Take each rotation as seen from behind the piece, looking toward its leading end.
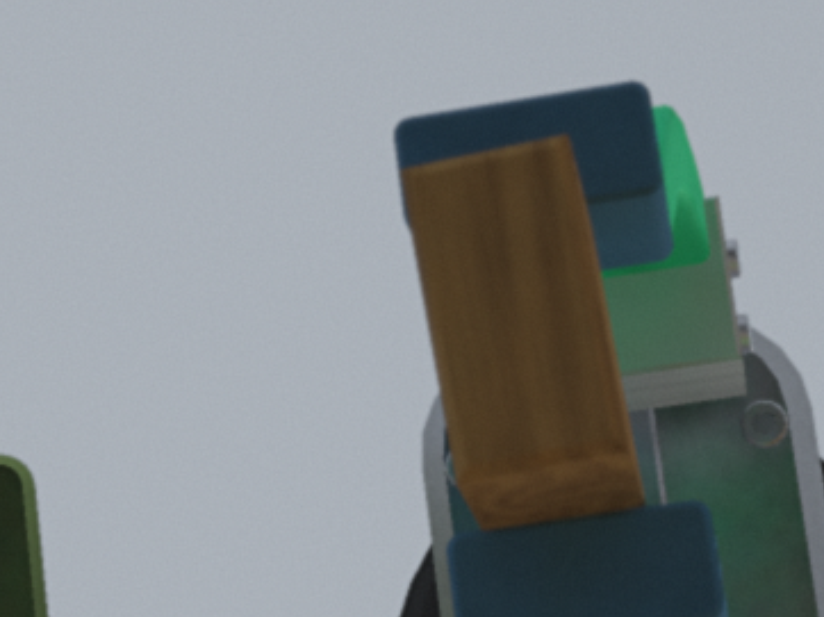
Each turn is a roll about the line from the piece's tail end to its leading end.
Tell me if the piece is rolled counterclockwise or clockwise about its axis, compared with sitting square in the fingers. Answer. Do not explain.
clockwise
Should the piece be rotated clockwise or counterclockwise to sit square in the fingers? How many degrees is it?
counterclockwise, 3°
